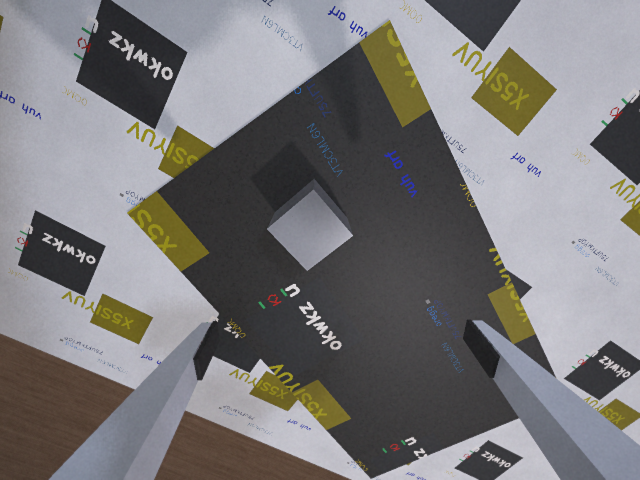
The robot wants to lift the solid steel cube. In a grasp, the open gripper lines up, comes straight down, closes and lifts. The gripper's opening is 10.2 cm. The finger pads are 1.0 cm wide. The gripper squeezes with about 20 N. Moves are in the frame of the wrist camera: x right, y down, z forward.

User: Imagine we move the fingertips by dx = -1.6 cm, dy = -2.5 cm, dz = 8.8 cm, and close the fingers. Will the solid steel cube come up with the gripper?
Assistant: No

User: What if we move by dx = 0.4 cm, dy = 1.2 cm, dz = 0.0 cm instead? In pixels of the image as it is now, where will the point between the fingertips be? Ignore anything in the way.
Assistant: (351, 358)

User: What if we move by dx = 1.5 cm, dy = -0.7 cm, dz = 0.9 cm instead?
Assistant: (373, 307)
